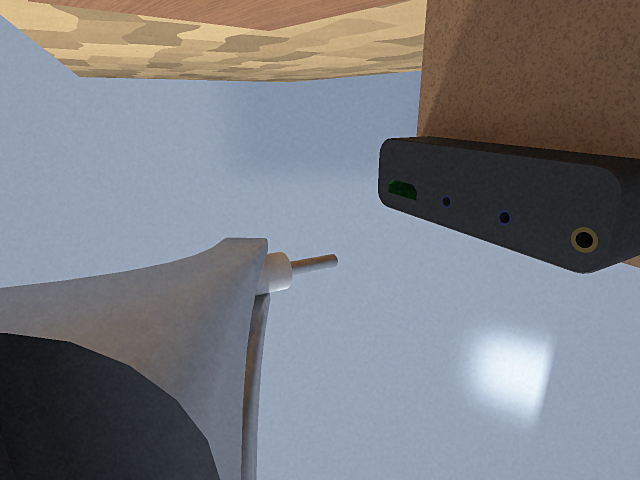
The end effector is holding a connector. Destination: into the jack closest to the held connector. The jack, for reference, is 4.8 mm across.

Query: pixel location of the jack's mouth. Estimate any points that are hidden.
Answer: [504, 217]
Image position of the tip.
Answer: [335, 260]
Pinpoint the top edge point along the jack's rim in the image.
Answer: [503, 212]
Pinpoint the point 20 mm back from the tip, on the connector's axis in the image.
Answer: [276, 271]
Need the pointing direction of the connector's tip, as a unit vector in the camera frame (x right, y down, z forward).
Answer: [0.81, -0.12, 0.58]
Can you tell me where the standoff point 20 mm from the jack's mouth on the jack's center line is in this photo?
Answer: [470, 224]
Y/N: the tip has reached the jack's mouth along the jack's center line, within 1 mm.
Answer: No
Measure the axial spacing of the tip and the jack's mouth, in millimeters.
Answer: 84.2 mm
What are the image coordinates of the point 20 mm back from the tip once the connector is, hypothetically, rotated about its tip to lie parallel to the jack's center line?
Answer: [272, 273]
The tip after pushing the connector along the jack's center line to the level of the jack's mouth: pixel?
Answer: [515, 220]
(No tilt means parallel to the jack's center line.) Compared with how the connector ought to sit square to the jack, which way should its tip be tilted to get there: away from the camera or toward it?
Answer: Toward it
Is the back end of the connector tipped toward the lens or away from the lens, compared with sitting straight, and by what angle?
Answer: Toward the lens, 6.9°
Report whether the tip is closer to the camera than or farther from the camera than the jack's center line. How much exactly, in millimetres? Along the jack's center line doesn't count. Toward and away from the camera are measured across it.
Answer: Closer, 4.6 mm
